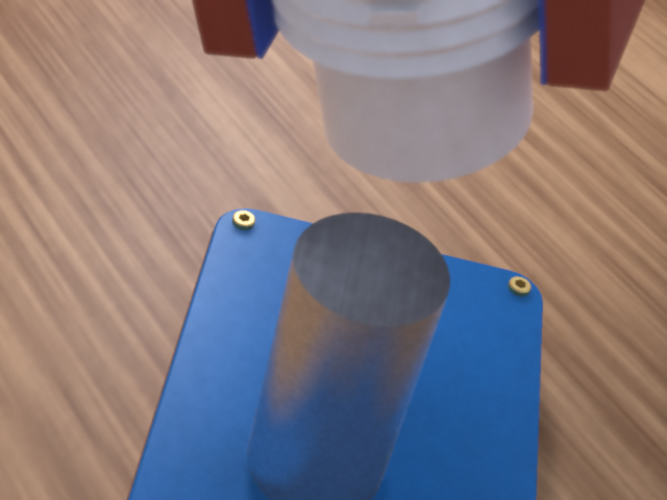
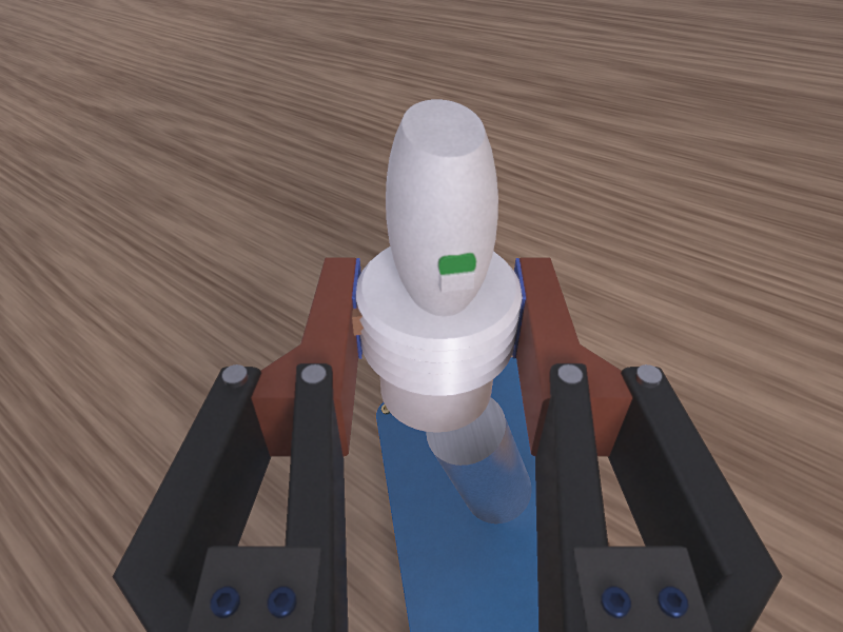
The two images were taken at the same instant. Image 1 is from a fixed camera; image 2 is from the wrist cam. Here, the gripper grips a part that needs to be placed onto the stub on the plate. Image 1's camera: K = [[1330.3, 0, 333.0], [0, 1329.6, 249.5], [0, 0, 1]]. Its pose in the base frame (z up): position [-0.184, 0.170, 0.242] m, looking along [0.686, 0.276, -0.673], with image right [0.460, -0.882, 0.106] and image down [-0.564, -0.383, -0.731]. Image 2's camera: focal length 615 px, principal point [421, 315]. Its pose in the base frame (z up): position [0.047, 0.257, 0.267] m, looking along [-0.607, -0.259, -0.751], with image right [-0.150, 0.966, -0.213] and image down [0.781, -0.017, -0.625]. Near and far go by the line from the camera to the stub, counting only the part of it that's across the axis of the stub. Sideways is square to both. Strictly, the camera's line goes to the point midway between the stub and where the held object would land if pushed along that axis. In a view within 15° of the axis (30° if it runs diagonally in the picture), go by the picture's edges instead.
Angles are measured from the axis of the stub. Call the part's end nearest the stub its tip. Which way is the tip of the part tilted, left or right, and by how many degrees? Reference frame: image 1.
Right, 17 degrees
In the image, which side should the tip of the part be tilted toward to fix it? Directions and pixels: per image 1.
Left
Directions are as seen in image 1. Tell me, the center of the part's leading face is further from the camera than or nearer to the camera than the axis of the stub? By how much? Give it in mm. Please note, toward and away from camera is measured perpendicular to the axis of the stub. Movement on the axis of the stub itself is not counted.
2 mm further
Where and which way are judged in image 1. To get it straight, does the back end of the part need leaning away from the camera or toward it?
Away from the camera
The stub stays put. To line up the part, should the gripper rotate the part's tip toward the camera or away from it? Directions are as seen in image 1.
Rotate the tip 4° toward the camera.
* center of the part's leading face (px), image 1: [427, 115]
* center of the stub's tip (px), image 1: [372, 266]
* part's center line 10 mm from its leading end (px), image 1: [421, 57]
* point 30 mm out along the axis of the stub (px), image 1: [417, 114]
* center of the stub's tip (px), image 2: [465, 427]
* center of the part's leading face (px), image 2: [436, 386]
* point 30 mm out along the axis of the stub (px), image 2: [438, 374]
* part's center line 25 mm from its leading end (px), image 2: [437, 321]
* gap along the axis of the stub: 29 mm
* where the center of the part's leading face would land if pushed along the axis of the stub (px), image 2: [462, 435]
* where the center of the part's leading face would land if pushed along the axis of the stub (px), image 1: [384, 259]
